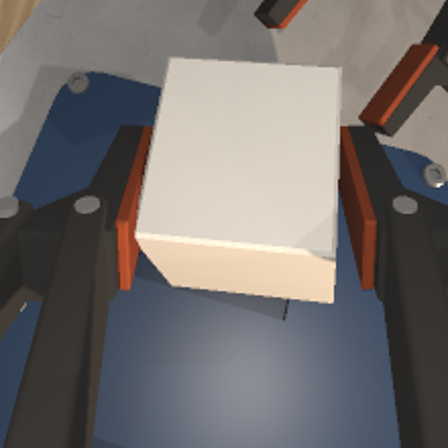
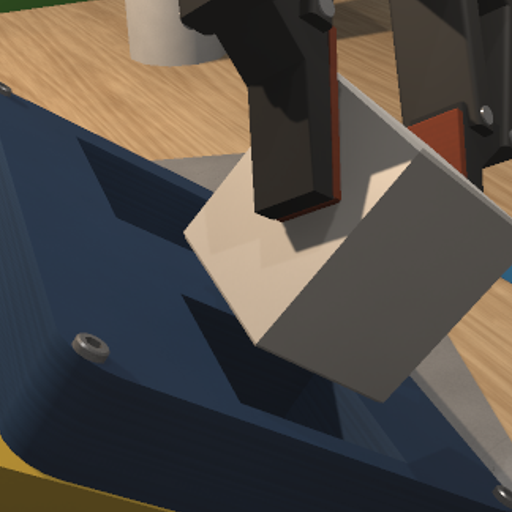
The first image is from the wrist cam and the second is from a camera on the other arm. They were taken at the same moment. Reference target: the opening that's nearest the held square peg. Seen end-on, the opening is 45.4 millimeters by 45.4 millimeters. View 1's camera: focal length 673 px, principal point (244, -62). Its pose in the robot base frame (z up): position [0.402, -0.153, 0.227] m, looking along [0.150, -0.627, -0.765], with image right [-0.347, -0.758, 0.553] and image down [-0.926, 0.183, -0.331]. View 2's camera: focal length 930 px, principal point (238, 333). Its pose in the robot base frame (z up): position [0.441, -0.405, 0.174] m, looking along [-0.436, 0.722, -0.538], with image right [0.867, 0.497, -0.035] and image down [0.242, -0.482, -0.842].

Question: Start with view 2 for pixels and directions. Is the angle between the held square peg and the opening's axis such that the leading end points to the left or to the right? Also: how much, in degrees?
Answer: 6.8° left

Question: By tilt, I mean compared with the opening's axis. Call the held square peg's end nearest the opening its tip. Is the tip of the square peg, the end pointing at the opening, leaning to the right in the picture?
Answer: No

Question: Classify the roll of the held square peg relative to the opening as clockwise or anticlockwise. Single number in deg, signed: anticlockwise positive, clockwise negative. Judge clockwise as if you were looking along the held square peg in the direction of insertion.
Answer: 8.3

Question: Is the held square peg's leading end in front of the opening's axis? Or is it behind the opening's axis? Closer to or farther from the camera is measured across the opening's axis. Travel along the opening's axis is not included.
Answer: in front

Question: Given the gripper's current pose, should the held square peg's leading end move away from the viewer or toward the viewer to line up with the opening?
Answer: away

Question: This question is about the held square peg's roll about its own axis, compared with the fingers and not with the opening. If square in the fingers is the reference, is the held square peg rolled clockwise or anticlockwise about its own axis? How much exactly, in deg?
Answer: 6.5° clockwise
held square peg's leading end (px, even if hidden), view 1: (259, 211)
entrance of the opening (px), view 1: (224, 208)
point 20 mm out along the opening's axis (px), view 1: (222, 191)
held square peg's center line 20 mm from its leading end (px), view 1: (253, 186)
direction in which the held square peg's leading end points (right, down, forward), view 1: [0.09, 0.61, 0.78]
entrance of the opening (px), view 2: (290, 375)
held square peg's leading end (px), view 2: (280, 319)
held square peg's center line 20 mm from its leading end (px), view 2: (340, 249)
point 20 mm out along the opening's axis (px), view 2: (339, 303)
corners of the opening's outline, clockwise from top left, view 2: (180, 293), (327, 354), (407, 463), (240, 403)
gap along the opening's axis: 11.1 mm
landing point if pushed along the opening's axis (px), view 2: (253, 360)
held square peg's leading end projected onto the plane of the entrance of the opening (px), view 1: (258, 219)

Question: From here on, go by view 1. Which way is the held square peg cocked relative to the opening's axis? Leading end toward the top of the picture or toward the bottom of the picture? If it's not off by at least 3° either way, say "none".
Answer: down
